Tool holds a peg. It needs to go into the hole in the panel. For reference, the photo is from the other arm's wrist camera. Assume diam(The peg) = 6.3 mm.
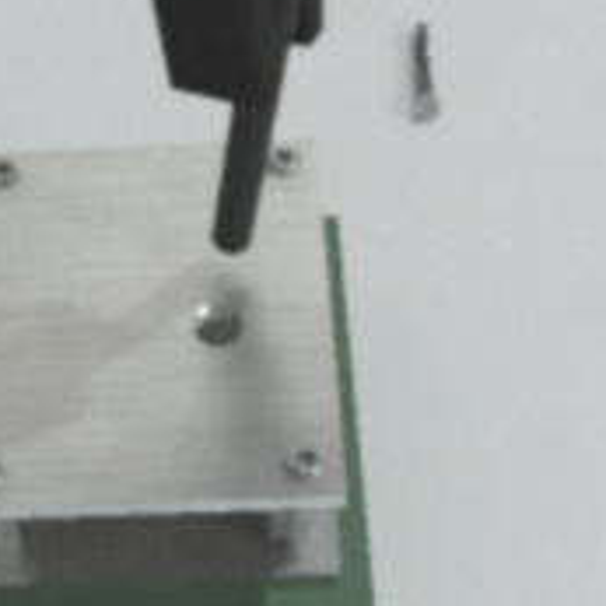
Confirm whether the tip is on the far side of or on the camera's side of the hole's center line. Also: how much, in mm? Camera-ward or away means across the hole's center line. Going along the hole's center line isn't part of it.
far side, 11.8 mm

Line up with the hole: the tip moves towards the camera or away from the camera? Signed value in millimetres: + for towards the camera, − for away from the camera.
11.8

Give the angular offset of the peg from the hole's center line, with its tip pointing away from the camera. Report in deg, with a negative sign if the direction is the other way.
8

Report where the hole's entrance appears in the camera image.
[217, 326]

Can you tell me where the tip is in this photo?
[230, 240]

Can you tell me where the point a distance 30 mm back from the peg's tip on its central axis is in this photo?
[252, 118]

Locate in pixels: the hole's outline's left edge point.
[193, 326]

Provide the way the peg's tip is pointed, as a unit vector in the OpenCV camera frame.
[-0.05, 0.44, 0.90]

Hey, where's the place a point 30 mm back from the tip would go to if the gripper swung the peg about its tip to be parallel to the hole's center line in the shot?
[228, 95]

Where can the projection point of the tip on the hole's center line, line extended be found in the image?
[217, 300]

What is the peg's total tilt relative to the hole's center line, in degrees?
10 degrees
